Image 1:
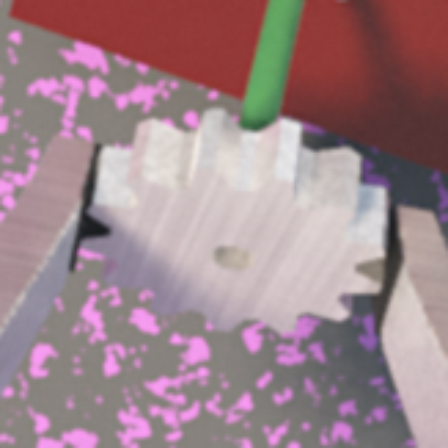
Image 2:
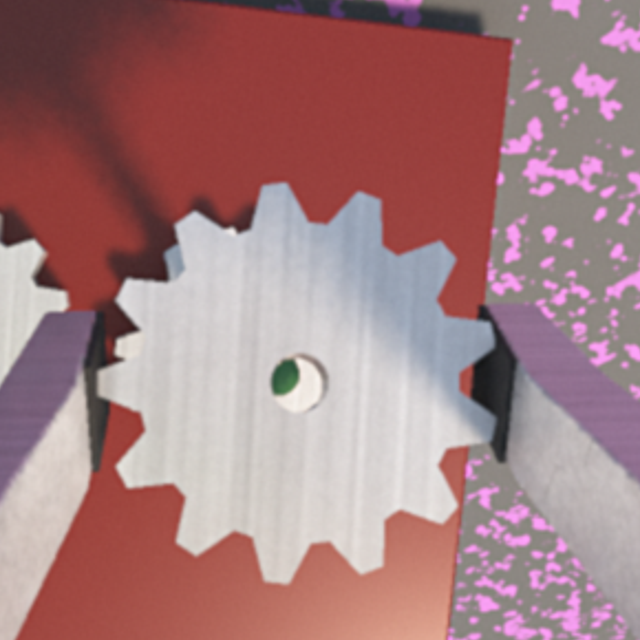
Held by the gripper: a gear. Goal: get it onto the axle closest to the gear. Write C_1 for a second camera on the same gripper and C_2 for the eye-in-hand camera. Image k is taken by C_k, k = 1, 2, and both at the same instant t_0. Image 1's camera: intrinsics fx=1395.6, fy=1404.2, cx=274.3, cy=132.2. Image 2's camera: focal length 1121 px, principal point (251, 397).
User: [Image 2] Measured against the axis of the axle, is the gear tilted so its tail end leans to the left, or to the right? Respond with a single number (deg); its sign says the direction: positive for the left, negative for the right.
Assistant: 4.6
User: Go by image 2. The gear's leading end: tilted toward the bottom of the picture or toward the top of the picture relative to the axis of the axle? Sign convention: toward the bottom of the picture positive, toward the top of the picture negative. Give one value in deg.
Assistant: 6.7
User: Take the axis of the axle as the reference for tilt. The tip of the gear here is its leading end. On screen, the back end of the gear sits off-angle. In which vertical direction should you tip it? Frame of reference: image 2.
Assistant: Down
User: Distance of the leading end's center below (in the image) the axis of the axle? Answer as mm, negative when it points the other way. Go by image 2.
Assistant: 0.2
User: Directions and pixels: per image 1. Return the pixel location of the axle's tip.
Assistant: (256, 130)
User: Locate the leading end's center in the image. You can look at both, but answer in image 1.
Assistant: (240, 202)
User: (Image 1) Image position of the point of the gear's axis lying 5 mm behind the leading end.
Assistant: (236, 232)
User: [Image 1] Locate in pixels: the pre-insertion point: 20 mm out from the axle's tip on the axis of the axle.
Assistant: (232, 233)
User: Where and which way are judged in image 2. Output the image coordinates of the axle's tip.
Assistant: (278, 374)
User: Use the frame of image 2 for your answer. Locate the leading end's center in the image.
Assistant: (294, 385)
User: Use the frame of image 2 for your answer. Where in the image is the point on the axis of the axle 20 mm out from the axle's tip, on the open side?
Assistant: (302, 388)
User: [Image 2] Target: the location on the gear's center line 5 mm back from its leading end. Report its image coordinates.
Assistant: (297, 383)
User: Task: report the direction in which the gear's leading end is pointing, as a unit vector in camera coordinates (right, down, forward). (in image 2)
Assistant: [-0.03, 0.02, 1.00]
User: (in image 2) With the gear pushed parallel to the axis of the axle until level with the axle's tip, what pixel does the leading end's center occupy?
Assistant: (278, 375)
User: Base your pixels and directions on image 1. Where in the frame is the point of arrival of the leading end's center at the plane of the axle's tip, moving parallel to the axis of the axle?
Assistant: (257, 130)
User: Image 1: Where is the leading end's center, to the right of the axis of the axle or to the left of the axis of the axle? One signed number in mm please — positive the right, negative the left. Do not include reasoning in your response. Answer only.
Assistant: 0.1
